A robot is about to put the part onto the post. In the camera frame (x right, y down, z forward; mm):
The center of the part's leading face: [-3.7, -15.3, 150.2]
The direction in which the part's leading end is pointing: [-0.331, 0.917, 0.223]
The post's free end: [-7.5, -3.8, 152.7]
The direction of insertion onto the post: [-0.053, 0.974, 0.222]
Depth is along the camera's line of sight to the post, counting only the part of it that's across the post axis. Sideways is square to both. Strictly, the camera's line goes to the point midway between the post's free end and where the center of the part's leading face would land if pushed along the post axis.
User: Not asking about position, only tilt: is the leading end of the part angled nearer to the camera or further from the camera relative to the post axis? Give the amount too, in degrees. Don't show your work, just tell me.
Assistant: 1.3 degrees further
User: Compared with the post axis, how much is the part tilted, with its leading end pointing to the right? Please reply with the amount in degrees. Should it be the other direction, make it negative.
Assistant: -16.3
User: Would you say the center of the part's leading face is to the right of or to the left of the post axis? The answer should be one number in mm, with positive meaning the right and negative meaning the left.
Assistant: 3.1
